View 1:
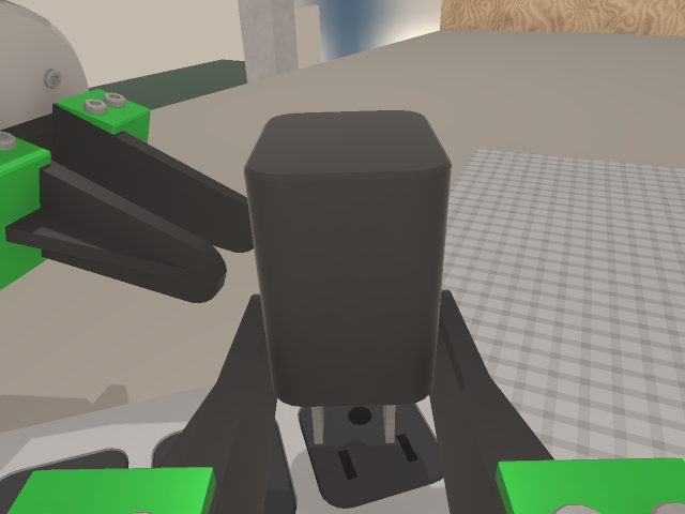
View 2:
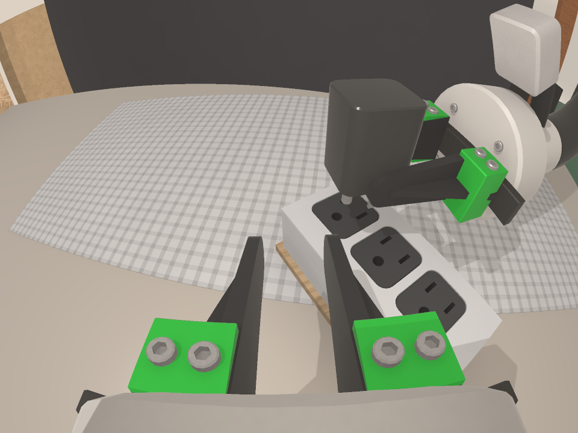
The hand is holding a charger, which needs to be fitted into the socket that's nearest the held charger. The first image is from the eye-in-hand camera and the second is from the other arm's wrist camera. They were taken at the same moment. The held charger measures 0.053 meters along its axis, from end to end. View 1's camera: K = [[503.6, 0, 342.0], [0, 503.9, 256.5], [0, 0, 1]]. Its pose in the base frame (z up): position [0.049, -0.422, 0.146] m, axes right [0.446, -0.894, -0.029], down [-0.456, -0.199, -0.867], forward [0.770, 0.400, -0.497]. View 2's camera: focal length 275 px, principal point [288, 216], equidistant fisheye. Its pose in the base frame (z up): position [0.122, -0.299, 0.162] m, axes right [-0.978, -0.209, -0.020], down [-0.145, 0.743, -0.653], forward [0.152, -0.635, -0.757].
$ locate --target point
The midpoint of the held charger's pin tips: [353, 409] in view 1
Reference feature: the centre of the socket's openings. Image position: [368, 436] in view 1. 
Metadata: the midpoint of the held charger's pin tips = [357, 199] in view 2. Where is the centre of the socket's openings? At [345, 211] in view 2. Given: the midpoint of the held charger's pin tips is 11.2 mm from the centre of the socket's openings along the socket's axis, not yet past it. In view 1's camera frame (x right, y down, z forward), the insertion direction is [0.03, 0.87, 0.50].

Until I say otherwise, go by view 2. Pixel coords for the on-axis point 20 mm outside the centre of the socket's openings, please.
[351, 181]
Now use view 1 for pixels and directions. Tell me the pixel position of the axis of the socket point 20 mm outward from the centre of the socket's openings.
[368, 363]
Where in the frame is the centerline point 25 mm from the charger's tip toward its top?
[350, 302]
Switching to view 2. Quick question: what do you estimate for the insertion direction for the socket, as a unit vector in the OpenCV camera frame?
[0.02, 0.65, 0.76]
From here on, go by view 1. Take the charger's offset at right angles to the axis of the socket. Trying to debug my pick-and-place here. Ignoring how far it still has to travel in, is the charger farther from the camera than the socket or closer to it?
Closer
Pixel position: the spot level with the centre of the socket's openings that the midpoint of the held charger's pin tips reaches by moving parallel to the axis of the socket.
[354, 448]
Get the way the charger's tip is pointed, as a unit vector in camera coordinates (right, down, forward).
[0.03, 0.87, 0.50]
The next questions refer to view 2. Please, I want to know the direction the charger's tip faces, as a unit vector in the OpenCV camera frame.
[0.02, 0.65, 0.76]
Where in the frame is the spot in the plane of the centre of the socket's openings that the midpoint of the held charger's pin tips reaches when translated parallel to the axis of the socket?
[354, 215]
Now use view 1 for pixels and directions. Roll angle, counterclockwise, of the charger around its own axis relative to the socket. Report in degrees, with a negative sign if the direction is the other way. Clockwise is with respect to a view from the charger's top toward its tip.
-17
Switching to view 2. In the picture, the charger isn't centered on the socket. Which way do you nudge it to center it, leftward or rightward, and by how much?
Leftward, 4 mm
